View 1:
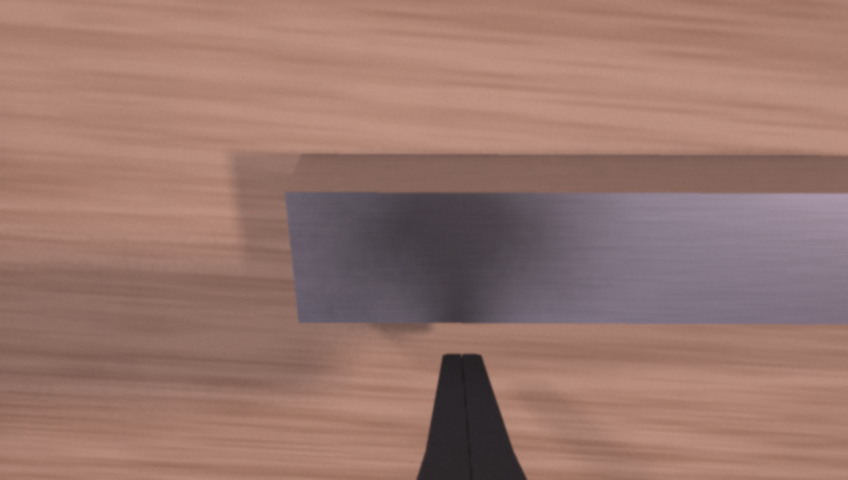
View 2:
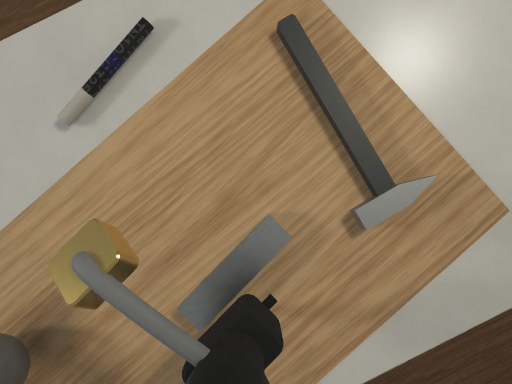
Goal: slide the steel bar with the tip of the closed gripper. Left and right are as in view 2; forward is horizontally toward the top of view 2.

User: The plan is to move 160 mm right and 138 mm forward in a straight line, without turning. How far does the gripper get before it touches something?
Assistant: About 156 mm
